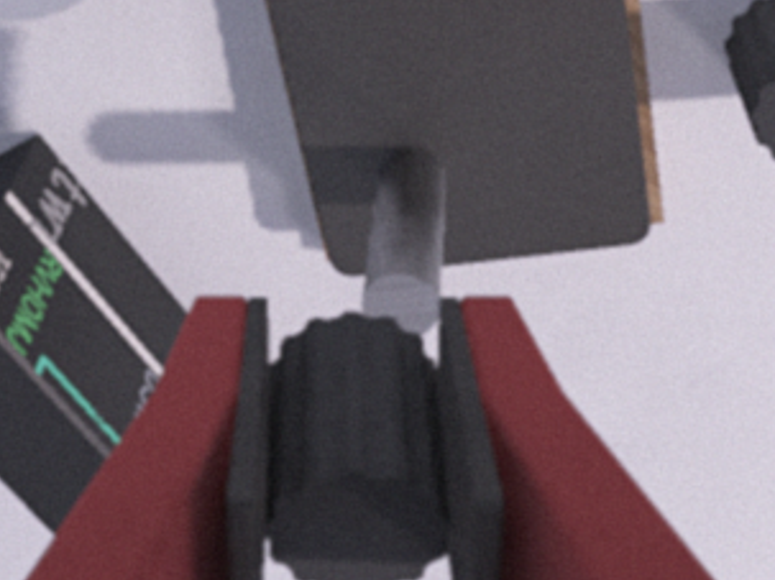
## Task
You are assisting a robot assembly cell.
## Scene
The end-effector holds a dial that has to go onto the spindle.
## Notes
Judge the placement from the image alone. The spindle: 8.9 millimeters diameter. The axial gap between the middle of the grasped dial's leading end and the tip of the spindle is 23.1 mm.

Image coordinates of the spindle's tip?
[400, 307]
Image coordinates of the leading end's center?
[352, 371]
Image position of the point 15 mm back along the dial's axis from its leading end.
[356, 500]
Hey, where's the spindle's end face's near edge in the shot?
[404, 274]
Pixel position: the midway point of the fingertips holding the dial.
[352, 379]
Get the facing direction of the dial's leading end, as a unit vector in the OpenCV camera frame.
[0.00, -0.54, 0.84]
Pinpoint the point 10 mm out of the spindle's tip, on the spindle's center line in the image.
[395, 362]
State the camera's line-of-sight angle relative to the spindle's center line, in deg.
35 degrees
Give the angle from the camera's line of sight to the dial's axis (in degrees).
45 degrees
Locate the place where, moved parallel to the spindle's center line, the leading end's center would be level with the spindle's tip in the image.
[369, 240]
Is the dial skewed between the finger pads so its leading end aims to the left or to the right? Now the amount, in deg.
0 degrees
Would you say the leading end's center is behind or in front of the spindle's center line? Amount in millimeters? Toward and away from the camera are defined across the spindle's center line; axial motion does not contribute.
In front, 8.4 mm
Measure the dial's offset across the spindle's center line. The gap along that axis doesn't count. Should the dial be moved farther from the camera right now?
Yes
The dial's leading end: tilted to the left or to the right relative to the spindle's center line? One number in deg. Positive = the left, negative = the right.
7
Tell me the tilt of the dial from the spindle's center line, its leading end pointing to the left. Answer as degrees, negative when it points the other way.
7
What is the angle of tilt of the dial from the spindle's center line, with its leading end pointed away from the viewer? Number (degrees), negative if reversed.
-7
